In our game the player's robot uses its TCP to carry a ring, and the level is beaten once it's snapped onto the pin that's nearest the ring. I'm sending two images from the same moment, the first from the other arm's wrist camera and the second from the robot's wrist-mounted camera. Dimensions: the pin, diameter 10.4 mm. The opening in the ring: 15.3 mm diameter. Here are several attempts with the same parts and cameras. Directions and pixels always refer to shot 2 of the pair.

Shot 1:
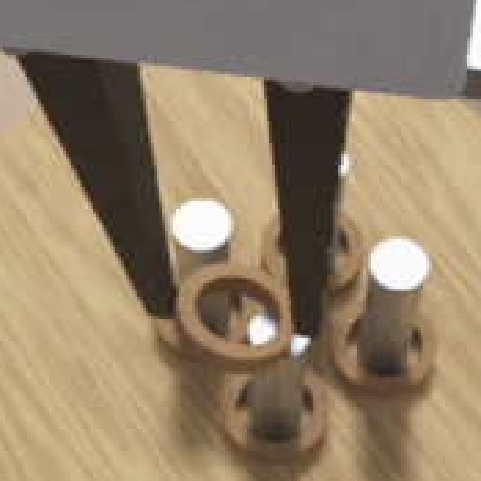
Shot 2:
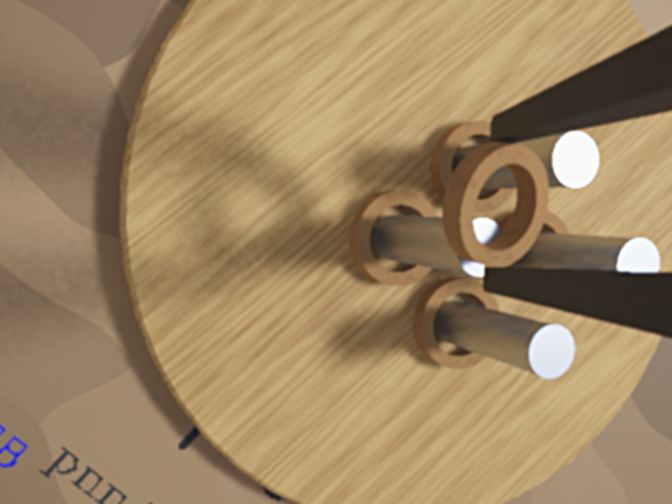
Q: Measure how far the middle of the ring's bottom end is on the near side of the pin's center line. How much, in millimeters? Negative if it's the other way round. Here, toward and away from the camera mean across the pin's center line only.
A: 1.8
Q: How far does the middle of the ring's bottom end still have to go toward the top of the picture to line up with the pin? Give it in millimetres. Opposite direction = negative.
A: -8.0
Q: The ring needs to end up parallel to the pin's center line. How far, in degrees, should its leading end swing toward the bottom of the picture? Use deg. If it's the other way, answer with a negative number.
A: 9
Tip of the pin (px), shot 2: [481, 247]

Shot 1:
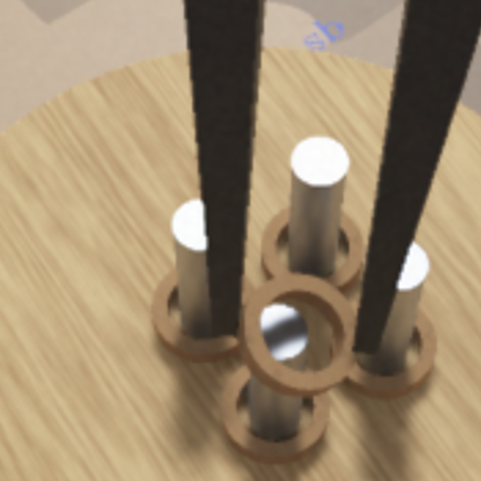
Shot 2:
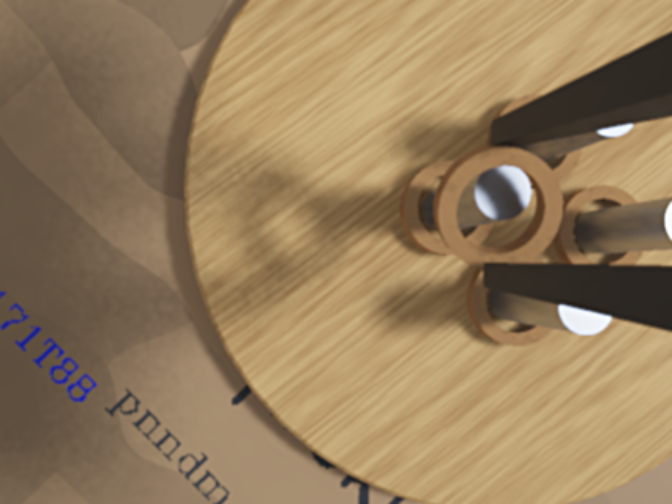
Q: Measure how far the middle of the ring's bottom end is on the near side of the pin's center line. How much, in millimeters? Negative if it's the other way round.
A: 3.7
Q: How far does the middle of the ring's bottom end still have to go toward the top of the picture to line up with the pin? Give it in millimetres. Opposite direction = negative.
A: 1.9
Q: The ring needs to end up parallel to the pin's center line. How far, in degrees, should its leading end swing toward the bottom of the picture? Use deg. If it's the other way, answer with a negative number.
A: 15
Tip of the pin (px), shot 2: [502, 191]
